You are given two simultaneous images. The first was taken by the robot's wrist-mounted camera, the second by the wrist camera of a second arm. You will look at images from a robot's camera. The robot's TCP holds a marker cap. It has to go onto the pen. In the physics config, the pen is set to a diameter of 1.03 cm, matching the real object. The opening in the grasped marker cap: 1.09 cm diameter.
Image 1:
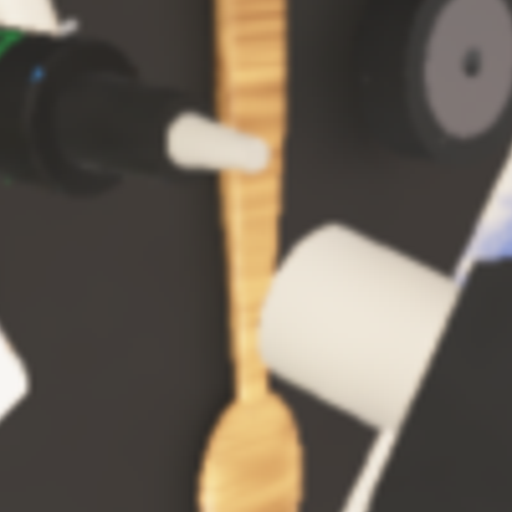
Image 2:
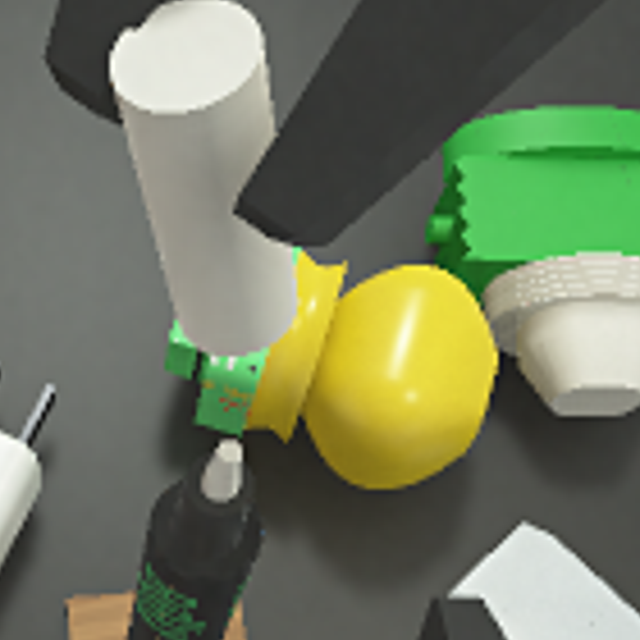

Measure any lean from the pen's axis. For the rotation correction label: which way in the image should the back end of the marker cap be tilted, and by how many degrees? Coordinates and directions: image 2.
Right, 16.3°

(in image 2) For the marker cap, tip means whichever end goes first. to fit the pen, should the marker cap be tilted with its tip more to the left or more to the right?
left

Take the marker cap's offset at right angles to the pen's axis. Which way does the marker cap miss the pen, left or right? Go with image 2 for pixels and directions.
left

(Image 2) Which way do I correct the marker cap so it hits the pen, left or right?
right

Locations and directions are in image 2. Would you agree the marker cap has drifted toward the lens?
No

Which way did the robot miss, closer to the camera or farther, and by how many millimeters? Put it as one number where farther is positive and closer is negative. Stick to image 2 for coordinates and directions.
+11.9 mm

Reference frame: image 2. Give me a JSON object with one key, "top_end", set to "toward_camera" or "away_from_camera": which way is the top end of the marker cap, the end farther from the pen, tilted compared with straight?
{"top_end": "away_from_camera"}

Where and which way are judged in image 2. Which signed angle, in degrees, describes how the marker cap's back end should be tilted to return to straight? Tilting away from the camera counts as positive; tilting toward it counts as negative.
-2.5°
